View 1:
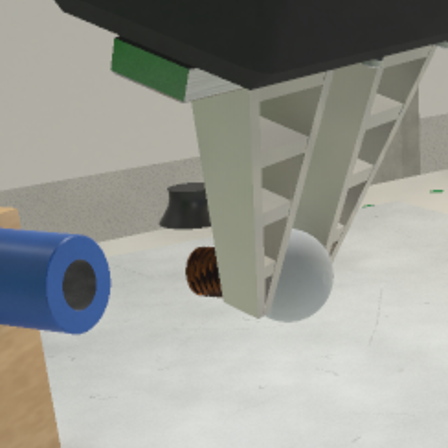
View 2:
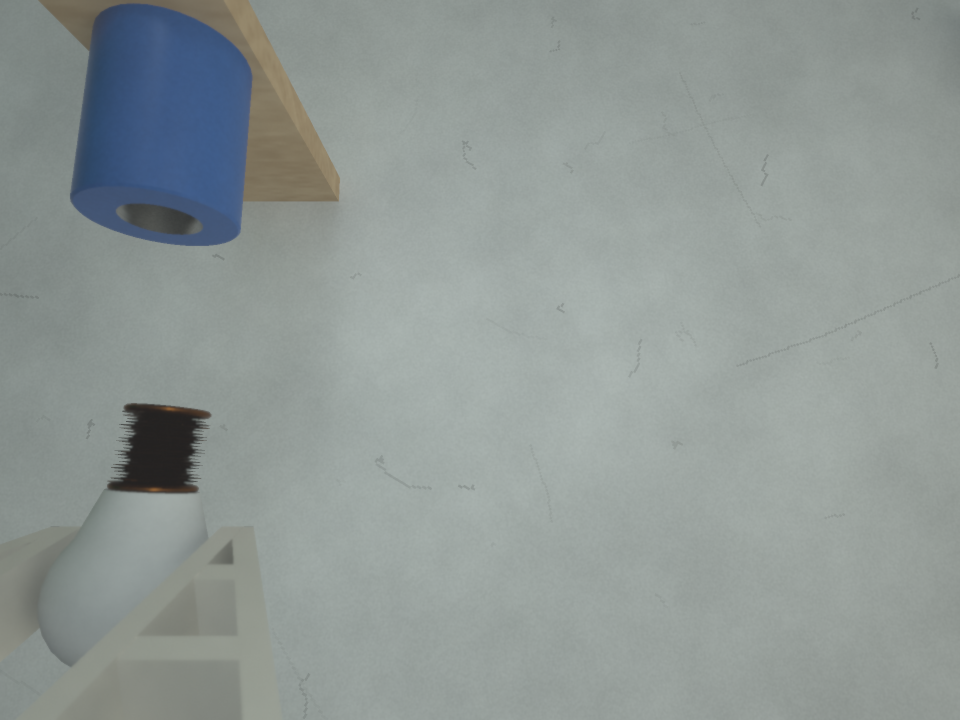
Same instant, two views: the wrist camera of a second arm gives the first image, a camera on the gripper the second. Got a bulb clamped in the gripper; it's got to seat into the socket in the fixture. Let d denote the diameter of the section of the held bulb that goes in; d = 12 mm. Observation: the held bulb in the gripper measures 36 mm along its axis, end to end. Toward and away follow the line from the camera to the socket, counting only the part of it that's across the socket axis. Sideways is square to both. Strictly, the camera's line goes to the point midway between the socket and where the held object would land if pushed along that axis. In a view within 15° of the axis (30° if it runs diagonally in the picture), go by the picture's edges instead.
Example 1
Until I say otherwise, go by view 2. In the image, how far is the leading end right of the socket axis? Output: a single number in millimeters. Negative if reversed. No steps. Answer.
3.7
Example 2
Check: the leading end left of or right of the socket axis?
Right
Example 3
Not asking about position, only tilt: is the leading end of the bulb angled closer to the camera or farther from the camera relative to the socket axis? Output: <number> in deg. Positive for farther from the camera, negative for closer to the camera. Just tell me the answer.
1
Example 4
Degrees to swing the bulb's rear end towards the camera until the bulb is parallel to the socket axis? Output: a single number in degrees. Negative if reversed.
-1
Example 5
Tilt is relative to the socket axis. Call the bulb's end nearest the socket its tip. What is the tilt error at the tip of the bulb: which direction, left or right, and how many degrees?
Right, 5°
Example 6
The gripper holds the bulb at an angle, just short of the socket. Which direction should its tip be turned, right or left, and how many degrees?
Left, 5 degrees
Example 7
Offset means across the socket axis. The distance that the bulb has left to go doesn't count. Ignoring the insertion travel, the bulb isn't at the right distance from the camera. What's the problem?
It's too close to the camera.
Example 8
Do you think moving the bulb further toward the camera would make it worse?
Yes
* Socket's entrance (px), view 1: (79, 285)
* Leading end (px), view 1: (200, 271)
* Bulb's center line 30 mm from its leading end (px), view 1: (305, 276)
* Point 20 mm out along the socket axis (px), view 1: (145, 292)
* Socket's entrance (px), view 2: (161, 220)
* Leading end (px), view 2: (169, 408)
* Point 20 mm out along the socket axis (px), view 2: (149, 337)
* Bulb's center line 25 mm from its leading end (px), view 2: (135, 586)
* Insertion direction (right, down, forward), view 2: [0.00, -0.99, 0.16]
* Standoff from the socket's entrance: 31.8 mm
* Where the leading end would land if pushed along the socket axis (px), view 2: (188, 209)
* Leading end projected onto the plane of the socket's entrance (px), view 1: (95, 261)
